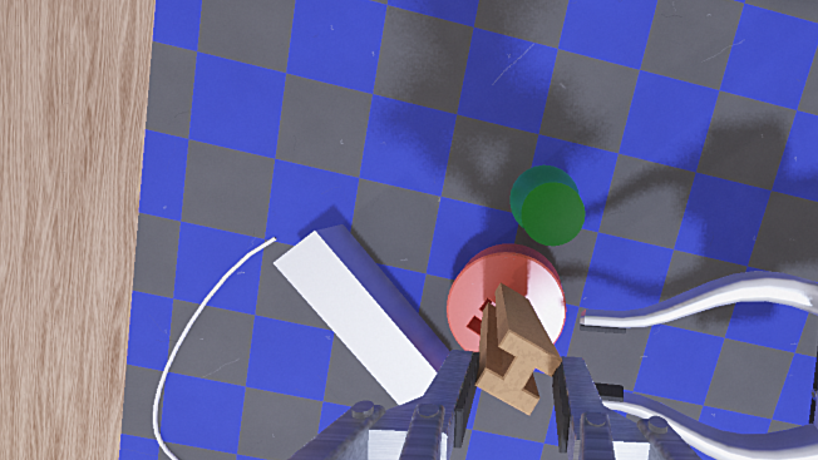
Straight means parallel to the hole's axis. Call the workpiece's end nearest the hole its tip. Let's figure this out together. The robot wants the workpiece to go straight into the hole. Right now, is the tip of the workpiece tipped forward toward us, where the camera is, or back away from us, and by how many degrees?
Back away from us, 9 degrees.
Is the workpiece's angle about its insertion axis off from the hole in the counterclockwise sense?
Yes.
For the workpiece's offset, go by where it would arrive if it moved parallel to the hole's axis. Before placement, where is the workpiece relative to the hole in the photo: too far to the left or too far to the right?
It's too far to the right.
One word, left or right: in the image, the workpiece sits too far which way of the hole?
right
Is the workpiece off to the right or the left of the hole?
It's off to the right.
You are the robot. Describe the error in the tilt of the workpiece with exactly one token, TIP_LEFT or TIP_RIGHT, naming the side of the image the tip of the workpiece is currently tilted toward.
TIP_LEFT
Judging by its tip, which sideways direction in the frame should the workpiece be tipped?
Right
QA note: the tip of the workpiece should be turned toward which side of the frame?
Right
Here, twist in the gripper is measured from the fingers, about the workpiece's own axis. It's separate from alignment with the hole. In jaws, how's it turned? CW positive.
+28°
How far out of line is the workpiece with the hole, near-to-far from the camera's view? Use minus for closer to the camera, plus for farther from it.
-15.2 mm
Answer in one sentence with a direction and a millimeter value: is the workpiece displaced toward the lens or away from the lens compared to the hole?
It is displaced 15.2 mm toward the lens.
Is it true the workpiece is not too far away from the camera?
Yes
